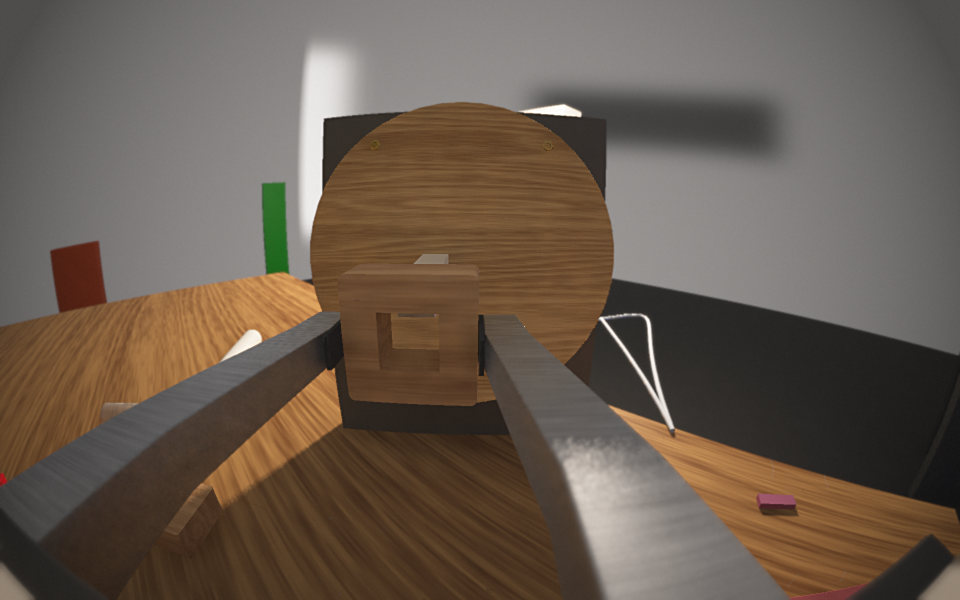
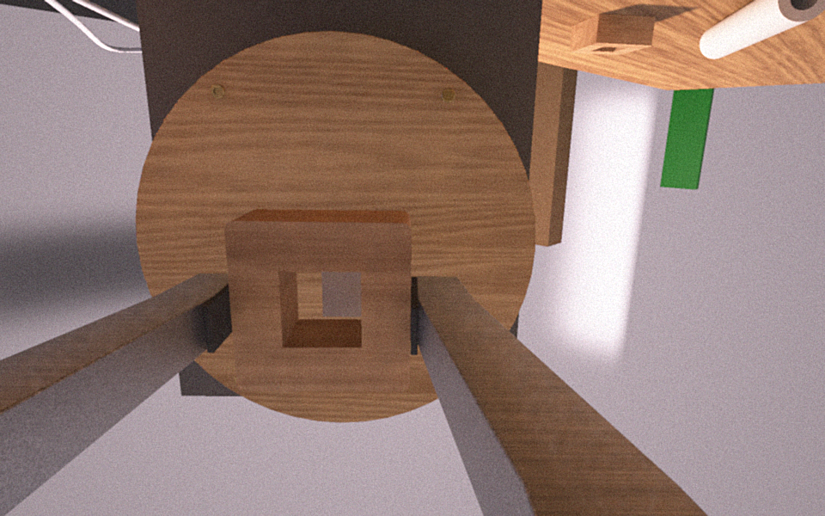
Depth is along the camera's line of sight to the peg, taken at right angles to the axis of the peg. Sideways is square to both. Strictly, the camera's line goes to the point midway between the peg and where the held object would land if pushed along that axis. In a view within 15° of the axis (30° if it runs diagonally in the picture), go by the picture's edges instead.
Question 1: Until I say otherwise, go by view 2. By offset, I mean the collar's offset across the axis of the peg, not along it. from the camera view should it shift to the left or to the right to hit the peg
to the right
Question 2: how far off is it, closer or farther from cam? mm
closer, 4 mm
